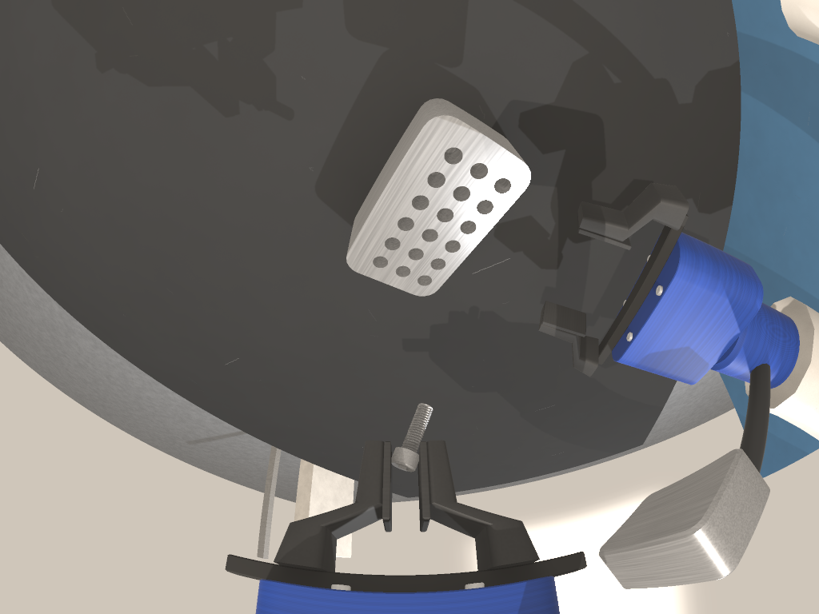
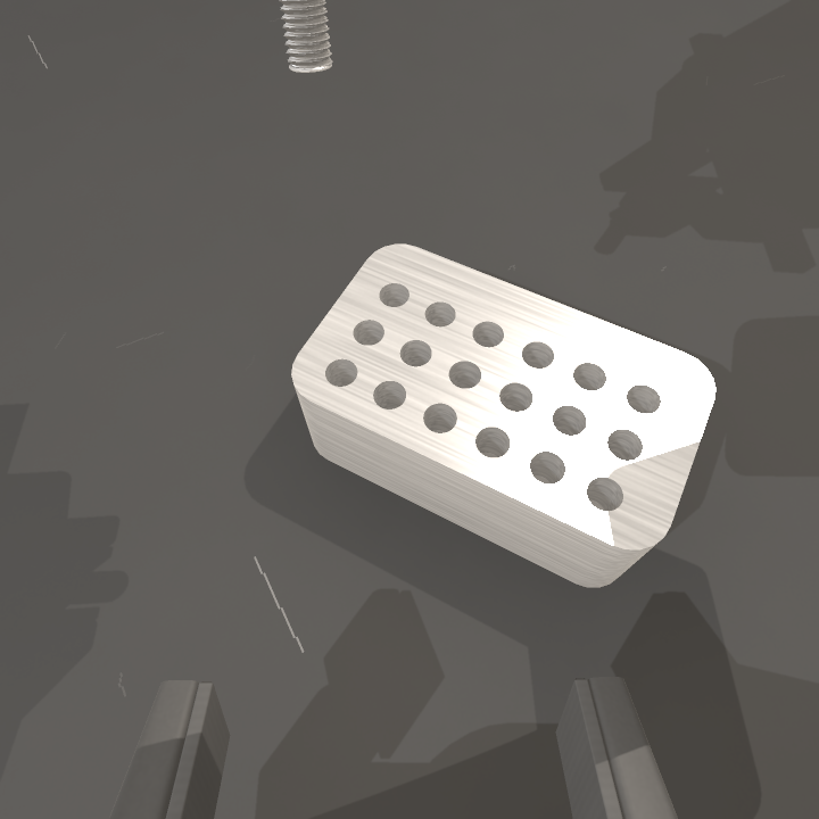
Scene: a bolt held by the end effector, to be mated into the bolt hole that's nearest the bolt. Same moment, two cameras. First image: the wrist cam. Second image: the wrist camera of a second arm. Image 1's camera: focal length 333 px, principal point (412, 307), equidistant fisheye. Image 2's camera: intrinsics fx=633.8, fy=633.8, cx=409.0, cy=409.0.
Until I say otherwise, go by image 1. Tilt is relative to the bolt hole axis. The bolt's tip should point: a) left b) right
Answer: a
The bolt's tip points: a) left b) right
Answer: b
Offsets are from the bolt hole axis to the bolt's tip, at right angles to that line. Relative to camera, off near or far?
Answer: Near
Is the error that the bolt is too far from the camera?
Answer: No
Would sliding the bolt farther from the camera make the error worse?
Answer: No
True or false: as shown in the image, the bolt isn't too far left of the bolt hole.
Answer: False
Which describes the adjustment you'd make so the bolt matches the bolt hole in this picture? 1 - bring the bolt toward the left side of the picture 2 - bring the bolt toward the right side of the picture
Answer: 2
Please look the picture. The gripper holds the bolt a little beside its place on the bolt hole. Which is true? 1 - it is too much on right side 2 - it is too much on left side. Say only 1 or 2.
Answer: 2
